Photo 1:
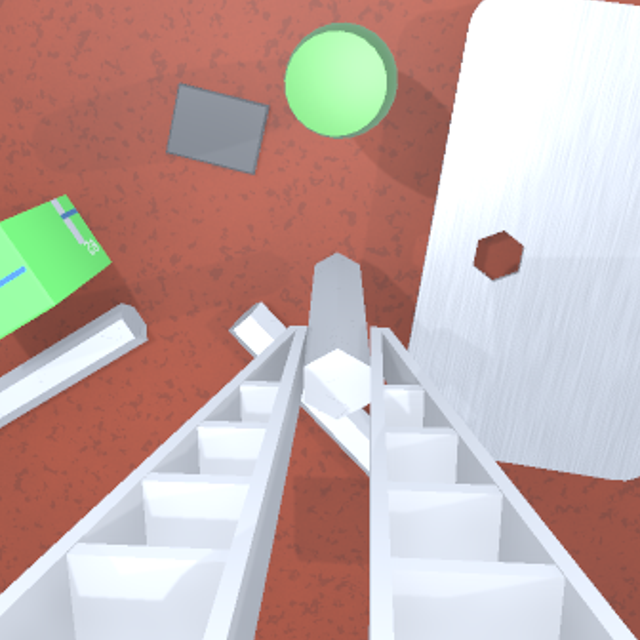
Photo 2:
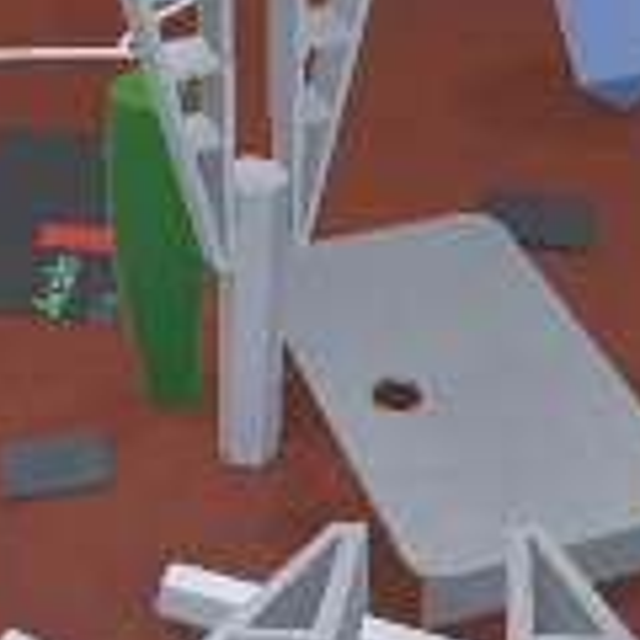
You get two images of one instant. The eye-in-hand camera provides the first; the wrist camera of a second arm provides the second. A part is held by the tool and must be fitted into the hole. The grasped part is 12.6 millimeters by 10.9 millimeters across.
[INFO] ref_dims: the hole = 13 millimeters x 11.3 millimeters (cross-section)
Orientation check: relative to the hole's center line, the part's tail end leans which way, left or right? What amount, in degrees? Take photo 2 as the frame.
Right, 2°
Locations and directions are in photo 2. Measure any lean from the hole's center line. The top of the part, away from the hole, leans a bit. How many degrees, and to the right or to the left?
2° to the right
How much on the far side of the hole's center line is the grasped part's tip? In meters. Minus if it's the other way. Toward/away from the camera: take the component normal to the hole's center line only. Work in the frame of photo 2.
-0.0232
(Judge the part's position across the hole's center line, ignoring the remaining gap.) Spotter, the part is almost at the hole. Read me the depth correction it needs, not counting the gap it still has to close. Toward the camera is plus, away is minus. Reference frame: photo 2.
-23.2 mm
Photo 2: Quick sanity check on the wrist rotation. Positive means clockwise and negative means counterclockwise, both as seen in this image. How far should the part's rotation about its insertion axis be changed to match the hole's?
8°
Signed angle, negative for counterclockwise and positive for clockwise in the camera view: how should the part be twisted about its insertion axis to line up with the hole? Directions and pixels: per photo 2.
8°
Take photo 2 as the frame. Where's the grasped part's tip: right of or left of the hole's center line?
Left
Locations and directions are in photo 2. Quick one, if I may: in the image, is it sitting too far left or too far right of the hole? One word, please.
left
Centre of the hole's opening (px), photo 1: [498, 256]
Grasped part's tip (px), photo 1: [337, 277]
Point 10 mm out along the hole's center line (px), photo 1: [505, 266]
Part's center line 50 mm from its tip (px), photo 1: [337, 350]
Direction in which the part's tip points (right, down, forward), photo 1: [0.05, -0.29, 0.96]
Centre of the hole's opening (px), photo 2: [396, 393]
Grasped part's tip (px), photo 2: [247, 447]
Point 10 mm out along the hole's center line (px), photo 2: [398, 359]
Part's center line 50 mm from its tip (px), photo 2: [254, 248]
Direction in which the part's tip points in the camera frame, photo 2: [-0.07, 0.73, 0.68]
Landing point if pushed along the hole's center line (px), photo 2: [247, 461]
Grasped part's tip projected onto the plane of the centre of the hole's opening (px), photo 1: [338, 272]
